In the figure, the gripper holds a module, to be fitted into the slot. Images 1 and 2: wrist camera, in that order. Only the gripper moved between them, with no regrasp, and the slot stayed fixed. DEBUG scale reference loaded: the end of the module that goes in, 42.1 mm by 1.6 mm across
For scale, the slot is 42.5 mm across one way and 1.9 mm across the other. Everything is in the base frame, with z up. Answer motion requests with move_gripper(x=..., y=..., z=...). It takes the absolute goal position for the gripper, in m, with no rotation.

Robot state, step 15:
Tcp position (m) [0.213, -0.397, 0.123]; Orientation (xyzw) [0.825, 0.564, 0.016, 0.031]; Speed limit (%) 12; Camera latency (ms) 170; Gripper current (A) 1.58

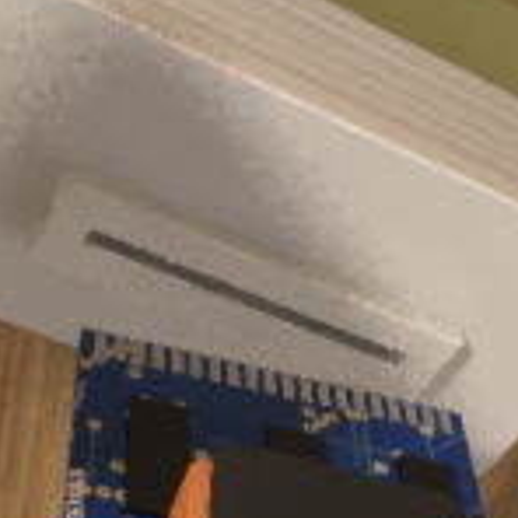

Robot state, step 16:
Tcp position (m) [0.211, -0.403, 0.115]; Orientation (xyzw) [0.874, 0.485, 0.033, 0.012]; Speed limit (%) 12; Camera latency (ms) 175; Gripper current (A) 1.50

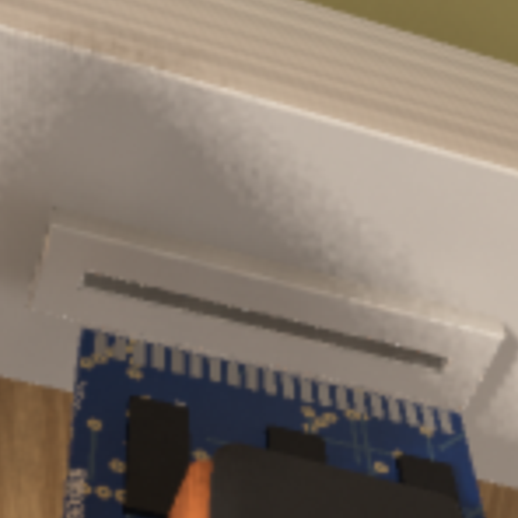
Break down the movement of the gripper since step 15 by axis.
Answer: [-0.002, -0.006, -0.008]

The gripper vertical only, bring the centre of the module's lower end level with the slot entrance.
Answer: move_gripper(x=0.211, y=-0.403, z=0.106)
